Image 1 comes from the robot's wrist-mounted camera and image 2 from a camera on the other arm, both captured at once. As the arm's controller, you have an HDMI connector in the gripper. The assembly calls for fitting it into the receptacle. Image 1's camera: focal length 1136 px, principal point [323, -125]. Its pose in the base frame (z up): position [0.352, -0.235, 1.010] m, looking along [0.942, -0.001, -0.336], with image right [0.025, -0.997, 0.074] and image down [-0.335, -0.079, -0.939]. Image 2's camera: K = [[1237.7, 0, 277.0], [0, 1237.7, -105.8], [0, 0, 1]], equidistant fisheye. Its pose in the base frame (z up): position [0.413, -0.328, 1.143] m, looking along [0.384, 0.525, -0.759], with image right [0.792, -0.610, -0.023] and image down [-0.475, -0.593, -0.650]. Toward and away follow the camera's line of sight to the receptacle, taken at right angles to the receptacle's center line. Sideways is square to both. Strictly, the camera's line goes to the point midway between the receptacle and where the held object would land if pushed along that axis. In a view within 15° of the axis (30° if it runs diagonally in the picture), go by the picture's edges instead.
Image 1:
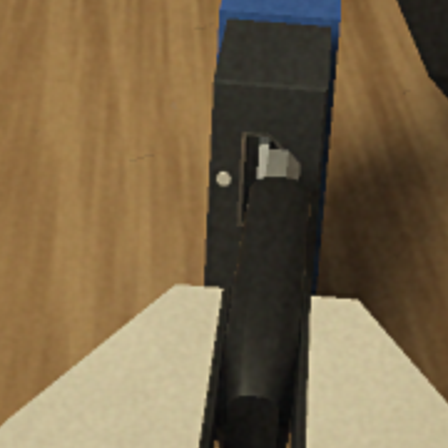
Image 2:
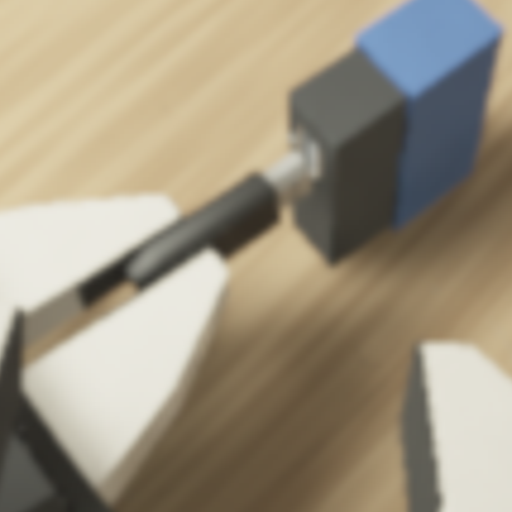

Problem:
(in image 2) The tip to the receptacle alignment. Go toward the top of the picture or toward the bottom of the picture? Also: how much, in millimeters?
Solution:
Up, 2.4 mm
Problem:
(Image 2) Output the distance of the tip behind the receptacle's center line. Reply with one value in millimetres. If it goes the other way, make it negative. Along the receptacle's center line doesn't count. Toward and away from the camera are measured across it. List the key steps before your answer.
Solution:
Image 2: tip at [304, 172], receptacle at [309, 155]
Image 1: tip at [281, 190], receptacle at [261, 181]
Let g be the gap along the axis, d the offset away from image 2's camera, and s the offset downward in image 2
s ≈ 2.4 mm
In image 2 it looks 2.7 mm out along the axis: 0.96 g + 0.3 d = 2.7
In image 1 it looks 1.0 mm out along the axis: 0.57 g + 0.77 d + 0.28 s = 1.0
Solving: g = 3.5 mm, d = -2.2 mm
=> -2.2
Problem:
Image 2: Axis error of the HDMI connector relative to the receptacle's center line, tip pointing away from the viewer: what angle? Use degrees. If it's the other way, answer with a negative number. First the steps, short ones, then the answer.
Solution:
If it were straight, the HDMI connector would be seen about 73° from end-on
It's seen about 76° from end-on
Its tail end leans 76 - 73 = 3° away from the viewer, so its tip points toward the viewer
=> -3
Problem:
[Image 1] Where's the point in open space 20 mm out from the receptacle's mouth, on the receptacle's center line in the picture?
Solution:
[249, 273]
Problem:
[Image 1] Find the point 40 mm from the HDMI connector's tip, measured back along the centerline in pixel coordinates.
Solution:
[252, 423]
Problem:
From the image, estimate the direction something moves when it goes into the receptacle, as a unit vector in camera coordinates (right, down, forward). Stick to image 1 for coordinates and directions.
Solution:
[0.03, -0.34, 0.94]
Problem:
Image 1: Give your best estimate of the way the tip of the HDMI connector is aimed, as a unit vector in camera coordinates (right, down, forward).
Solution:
[0.04, -0.37, 0.93]
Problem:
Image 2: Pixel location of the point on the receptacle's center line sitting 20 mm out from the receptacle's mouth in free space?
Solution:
[232, 207]
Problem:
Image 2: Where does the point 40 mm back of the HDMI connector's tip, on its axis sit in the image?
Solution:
[145, 280]
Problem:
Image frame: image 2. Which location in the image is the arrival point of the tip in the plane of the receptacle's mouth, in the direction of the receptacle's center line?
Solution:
[318, 162]
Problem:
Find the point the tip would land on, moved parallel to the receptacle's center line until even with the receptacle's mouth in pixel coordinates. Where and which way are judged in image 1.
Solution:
[283, 176]
